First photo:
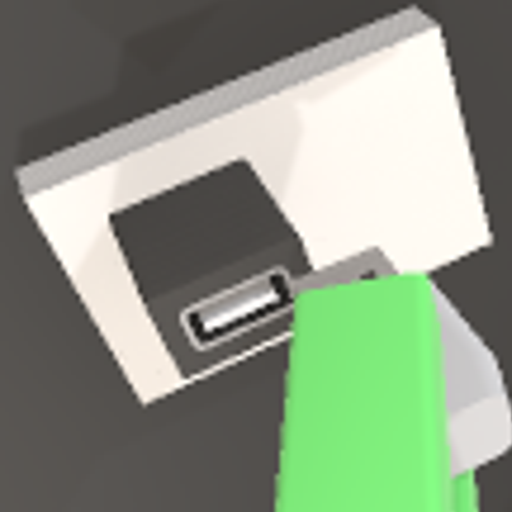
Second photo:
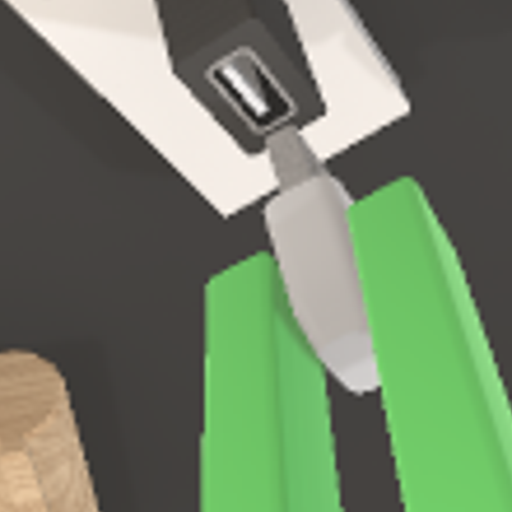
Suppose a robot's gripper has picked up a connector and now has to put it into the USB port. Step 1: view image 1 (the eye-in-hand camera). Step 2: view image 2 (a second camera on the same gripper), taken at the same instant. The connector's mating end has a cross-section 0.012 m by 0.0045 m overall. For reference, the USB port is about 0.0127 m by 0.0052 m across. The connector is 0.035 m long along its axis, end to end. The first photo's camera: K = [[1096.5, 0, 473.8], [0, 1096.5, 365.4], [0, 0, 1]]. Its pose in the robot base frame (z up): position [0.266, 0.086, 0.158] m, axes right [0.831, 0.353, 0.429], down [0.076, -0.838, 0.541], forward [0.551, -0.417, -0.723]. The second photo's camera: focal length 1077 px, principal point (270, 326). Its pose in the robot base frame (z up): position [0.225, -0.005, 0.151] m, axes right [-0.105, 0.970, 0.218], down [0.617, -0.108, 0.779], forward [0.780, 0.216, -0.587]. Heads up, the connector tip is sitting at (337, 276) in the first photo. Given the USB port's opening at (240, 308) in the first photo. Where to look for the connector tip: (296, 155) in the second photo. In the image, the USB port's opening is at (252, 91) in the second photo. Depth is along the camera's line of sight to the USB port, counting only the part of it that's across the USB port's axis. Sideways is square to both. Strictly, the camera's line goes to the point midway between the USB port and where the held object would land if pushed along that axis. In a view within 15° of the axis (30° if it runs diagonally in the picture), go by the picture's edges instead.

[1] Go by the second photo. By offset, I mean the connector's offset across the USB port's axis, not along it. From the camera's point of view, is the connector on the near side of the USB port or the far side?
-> The far side.
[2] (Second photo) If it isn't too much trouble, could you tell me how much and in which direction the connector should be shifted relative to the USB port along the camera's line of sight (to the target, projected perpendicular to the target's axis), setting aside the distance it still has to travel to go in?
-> 12 mm toward the camera
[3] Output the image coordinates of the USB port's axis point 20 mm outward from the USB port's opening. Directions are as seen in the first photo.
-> (291, 400)
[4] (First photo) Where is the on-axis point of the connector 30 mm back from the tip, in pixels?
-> (435, 415)
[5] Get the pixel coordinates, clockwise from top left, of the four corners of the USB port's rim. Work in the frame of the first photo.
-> (184, 314), (281, 270), (294, 303), (200, 346)
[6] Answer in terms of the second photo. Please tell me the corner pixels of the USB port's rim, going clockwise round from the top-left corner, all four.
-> (209, 72), (244, 50), (293, 110), (259, 130)
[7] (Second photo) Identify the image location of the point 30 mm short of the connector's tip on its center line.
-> (354, 325)
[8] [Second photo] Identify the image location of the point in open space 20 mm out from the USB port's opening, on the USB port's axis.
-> (287, 201)
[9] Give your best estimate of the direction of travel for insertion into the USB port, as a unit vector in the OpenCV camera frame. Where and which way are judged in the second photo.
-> [-0.22, -0.78, 0.59]
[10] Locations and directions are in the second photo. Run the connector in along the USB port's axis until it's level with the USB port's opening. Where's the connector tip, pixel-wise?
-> (294, 147)
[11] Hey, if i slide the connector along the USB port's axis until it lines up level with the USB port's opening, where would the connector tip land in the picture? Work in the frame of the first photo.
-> (333, 270)
